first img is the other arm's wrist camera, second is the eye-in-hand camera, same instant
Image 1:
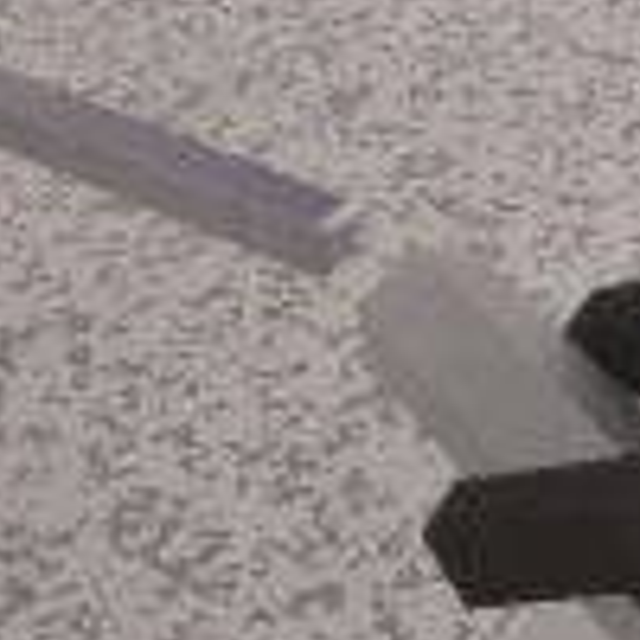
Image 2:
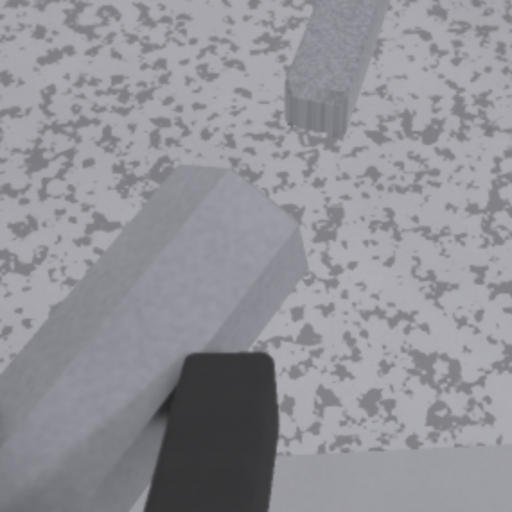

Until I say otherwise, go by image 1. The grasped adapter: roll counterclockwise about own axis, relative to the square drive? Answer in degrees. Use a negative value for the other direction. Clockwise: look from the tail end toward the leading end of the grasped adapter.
5
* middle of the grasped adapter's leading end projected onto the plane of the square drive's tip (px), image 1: (324, 266)
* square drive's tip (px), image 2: (313, 115)
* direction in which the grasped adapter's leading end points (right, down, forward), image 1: [-0.57, -0.49, 0.66]
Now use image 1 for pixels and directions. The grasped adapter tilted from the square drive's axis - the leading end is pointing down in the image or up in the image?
up
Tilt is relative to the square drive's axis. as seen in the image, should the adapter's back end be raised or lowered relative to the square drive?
it should be raised.
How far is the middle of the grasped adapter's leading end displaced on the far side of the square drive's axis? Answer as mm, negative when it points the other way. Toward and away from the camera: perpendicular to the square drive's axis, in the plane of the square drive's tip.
-1
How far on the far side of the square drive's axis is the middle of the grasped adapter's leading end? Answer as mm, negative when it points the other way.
-1
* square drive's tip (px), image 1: (343, 242)
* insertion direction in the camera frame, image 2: [0.22, -0.80, 0.56]
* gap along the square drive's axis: 13 mm
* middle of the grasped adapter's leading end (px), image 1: (420, 305)
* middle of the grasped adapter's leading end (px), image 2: (246, 214)
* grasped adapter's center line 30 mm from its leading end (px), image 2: (35, 481)
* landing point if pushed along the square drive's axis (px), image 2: (283, 117)
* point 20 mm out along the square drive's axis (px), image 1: (499, 304)
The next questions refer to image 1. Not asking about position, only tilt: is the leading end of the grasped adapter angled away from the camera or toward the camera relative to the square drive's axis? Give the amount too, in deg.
away, 9 degrees
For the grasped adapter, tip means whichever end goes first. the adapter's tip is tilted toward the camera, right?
no
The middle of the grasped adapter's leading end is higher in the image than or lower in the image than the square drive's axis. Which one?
lower
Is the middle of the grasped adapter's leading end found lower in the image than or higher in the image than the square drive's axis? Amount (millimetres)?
lower, 3 mm
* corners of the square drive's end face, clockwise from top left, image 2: (287, 91), (339, 103), (338, 139), (287, 128)
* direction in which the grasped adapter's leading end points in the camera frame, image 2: [0.52, -0.75, 0.41]
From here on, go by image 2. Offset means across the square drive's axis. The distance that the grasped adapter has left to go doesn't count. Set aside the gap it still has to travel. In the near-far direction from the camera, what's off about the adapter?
It's too far from the camera.
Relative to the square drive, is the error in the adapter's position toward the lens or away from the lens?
Away from the lens
